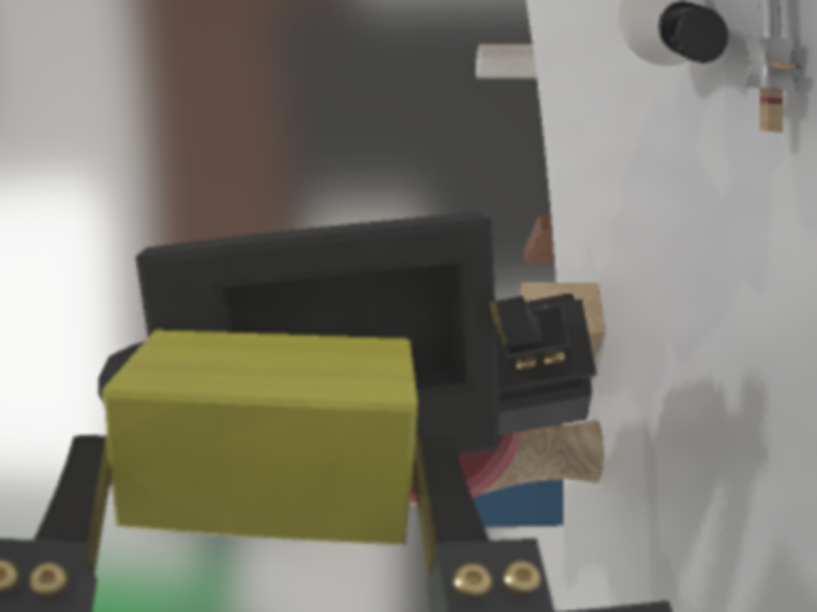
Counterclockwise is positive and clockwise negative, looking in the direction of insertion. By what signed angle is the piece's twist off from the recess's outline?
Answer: -7°

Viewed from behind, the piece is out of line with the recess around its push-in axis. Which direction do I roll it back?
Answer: Counterclockwise

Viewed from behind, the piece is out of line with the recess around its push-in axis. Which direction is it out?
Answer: Clockwise

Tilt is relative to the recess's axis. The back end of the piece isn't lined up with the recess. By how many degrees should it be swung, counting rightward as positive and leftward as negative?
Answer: +7°

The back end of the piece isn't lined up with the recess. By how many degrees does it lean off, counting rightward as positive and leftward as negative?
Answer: -7°

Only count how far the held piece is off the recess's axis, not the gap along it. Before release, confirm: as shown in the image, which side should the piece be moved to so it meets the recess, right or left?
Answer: Right

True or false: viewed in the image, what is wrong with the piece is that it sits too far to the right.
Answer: False

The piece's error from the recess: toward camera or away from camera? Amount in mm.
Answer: Away from camera, 6 mm.

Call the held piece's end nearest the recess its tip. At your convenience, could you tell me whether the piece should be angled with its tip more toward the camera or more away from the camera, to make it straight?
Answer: Away

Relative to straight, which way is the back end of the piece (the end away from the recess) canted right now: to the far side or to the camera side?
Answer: Far side

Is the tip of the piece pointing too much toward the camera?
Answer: Yes
